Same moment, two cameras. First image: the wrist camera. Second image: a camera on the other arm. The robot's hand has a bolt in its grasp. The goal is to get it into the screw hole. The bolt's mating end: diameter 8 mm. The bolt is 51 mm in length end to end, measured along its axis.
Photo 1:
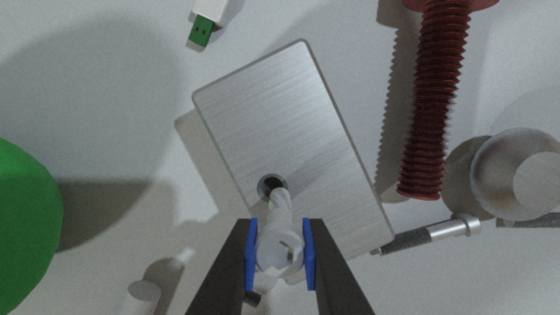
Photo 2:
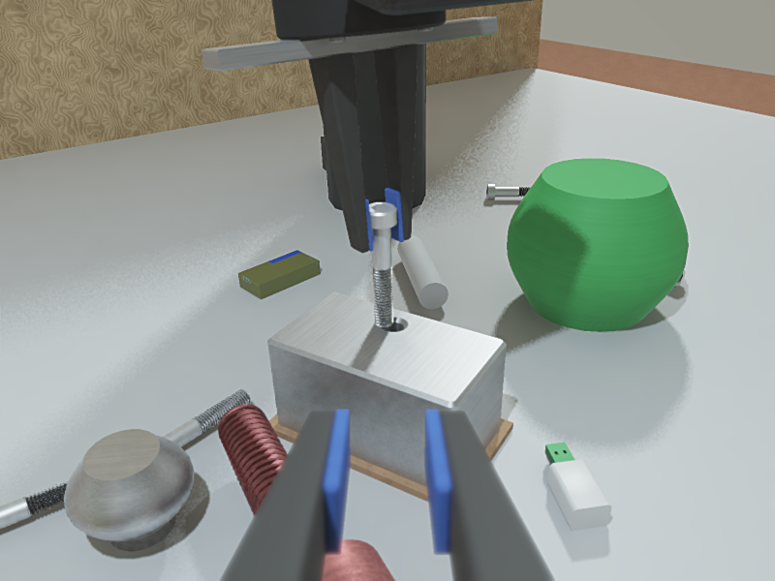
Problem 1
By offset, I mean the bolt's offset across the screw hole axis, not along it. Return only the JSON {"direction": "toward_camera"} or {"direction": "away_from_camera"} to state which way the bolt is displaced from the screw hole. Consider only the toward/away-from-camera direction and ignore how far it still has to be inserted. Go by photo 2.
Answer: {"direction": "away_from_camera"}
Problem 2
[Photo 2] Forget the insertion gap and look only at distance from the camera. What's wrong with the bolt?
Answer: Too far from the camera.
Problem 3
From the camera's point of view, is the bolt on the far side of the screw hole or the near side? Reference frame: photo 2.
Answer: The far side
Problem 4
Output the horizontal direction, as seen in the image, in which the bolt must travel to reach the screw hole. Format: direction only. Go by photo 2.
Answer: right
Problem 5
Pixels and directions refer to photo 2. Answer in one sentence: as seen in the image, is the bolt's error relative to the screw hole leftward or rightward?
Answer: Its error is leftward.
